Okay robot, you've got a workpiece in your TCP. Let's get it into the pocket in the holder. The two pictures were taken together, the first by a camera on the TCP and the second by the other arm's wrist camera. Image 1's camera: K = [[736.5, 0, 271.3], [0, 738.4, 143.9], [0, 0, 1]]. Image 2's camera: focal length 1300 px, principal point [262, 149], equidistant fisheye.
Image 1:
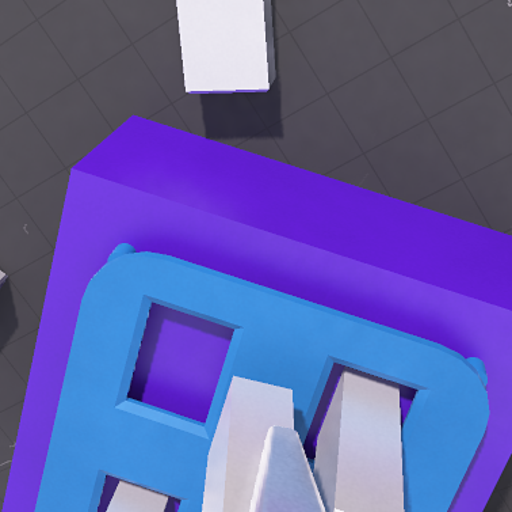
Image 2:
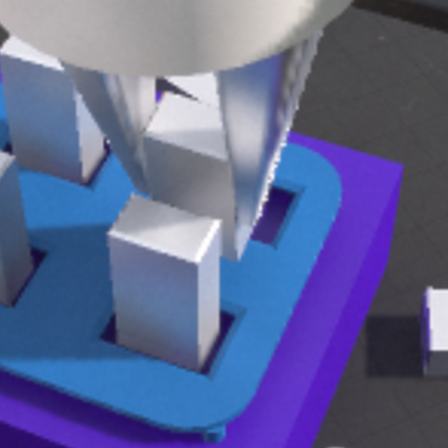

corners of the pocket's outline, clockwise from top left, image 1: [149, 304], [233, 332], [203, 430], [124, 403]
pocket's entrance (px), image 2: [233, 200]
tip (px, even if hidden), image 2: [206, 230]

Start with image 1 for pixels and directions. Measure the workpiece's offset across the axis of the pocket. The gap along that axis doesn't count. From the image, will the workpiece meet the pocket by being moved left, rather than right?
Yes

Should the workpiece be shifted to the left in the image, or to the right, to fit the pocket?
It should be shifted to the left.
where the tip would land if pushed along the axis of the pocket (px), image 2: [206, 252]
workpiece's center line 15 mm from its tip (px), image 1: [247, 475]
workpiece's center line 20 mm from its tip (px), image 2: [202, 182]
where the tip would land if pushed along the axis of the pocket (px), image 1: [256, 394]

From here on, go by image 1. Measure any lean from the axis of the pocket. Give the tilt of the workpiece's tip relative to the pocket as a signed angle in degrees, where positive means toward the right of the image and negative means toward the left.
-8.1°

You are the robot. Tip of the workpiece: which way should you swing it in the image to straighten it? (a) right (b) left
a
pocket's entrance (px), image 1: [177, 368]
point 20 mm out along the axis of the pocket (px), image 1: [150, 431]
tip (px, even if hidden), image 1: [249, 419]
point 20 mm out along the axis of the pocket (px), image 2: [235, 144]

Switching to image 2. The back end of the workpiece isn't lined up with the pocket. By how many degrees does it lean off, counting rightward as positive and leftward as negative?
-2.6°

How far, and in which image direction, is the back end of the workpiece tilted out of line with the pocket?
2.6° to the left

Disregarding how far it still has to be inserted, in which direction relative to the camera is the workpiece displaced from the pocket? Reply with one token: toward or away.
toward

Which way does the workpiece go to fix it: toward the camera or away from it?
Away from the camera, 16.8 mm.

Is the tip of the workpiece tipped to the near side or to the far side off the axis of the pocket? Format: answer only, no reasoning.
far side

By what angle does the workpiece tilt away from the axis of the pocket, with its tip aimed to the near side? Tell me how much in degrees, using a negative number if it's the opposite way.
-7.7
